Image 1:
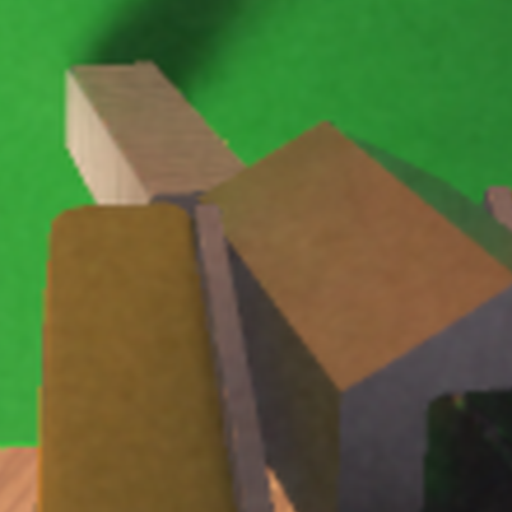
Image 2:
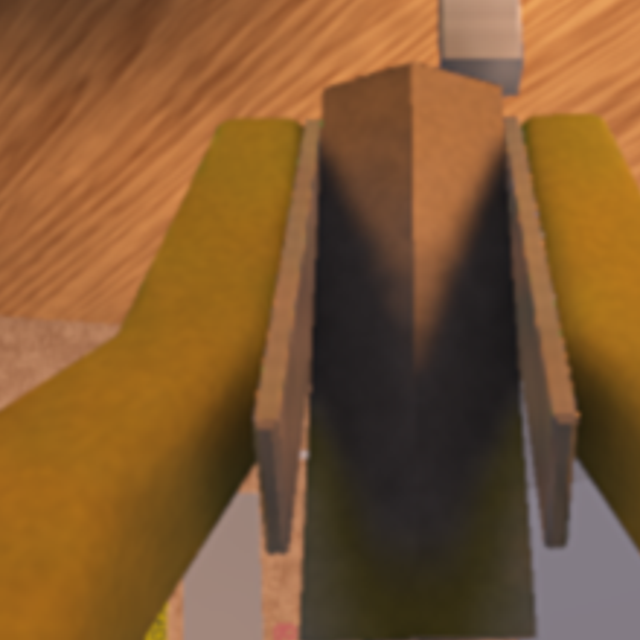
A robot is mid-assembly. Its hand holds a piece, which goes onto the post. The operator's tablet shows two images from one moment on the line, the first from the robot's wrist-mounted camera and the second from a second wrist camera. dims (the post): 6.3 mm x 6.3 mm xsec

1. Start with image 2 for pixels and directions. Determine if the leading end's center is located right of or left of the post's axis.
left
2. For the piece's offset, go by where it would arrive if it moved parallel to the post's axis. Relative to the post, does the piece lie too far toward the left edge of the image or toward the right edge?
It lies too far toward the left edge.
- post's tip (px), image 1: (209, 249)
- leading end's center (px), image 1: (321, 259)
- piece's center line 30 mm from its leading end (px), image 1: (479, 434)
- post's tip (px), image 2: (480, 78)
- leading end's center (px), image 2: (412, 107)
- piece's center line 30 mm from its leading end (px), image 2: (417, 551)
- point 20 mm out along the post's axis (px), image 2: (494, 338)
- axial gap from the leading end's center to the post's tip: 3 mm
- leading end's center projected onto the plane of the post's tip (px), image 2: (412, 77)
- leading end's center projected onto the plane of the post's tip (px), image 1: (311, 248)
